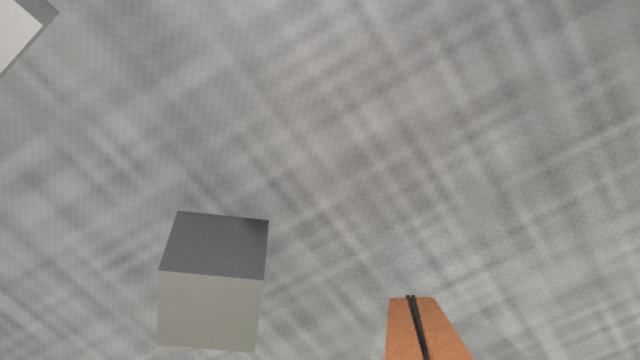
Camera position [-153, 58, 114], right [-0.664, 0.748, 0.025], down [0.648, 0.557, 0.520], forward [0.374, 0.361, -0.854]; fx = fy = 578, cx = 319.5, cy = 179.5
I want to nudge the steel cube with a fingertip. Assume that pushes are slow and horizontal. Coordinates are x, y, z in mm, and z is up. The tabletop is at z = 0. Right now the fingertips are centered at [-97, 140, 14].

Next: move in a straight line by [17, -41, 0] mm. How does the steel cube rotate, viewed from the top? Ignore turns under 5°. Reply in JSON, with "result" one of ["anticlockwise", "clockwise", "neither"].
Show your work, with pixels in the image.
The push goes from [409, 308] to [226, 262].
In the image, it goes mostly left.
The center of mass is at [215, 280]. Projected to the push's height, it's at [213, 290].
The push's line passes above the center of mass.
Pushing left, above the center of mass, turns it counterclockwise.
Answer: {"result": "anticlockwise"}

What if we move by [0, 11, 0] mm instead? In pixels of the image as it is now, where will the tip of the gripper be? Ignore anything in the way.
[440, 329]
